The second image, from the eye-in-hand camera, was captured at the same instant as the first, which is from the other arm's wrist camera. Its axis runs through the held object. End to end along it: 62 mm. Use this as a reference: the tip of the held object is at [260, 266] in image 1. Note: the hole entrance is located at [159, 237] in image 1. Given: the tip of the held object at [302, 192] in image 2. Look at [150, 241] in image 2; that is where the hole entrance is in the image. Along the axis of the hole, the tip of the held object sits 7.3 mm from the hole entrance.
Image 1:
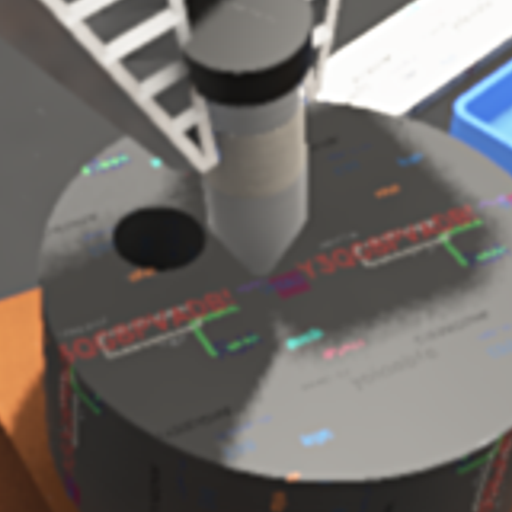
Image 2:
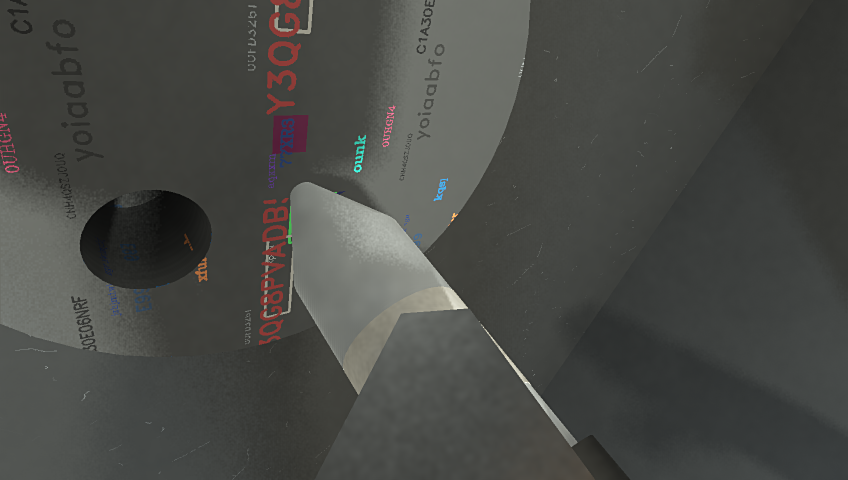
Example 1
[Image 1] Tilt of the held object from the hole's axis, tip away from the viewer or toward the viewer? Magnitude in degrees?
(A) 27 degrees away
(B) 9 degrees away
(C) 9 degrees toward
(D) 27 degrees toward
B
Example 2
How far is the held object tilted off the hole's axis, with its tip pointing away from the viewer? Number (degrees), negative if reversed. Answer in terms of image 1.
9
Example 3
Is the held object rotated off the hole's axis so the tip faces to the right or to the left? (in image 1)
right
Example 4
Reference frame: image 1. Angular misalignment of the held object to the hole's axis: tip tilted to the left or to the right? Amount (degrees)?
right, 7 degrees
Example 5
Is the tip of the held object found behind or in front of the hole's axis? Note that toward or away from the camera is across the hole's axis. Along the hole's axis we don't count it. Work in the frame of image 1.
in front
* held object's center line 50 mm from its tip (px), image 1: [246, 74]
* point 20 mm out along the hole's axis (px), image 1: [162, 159]
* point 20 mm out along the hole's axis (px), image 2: [180, 322]
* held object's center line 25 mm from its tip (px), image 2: [382, 305]
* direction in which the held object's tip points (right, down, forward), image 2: [-0.56, -0.66, 0.50]
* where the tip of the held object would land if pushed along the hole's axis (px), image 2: [286, 172]
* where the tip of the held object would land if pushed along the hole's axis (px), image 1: [257, 294]
